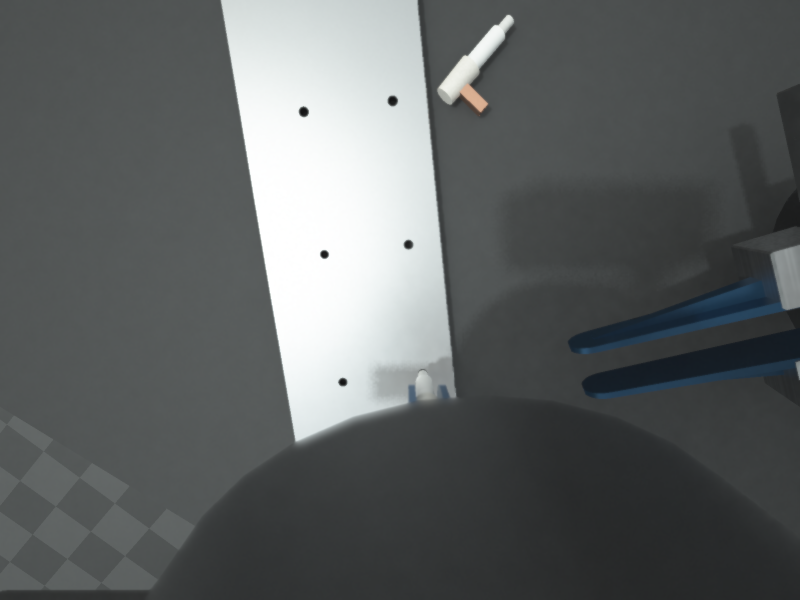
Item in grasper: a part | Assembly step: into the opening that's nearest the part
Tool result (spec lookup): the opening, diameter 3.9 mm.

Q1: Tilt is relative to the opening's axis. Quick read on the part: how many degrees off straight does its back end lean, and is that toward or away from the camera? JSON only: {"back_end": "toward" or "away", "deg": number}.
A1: {"back_end": "away", "deg": 7}
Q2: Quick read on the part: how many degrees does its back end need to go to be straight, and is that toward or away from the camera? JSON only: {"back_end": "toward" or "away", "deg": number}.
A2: {"back_end": "toward", "deg": 7}
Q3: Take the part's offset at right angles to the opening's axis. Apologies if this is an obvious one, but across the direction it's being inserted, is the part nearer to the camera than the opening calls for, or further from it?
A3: nearer
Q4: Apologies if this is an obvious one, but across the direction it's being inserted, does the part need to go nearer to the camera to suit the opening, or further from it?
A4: further
